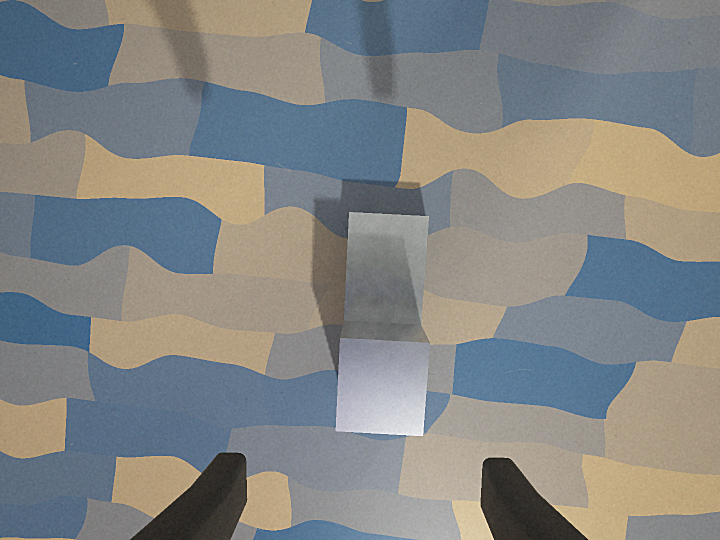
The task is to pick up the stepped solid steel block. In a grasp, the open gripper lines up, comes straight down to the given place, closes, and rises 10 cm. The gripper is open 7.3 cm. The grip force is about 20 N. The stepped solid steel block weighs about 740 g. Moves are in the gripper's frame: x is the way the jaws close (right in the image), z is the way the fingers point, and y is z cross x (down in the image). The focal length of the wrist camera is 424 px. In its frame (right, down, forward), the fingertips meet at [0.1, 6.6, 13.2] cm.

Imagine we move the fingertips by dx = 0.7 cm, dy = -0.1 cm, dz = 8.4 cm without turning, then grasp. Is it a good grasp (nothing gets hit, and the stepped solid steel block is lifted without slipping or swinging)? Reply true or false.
true

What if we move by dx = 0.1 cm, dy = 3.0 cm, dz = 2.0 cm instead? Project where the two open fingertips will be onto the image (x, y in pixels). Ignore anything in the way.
[266, 521] and [465, 525]

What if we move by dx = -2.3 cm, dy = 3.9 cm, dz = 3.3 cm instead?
[215, 518] and [397, 522]

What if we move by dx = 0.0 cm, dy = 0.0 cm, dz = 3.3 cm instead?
[270, 427] and [458, 431]

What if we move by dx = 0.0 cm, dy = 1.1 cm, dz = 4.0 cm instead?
[274, 444] and [453, 447]

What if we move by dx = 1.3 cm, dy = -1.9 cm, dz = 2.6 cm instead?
[299, 387] and [499, 390]

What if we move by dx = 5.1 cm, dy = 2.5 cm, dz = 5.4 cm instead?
[396, 458] and [561, 461]
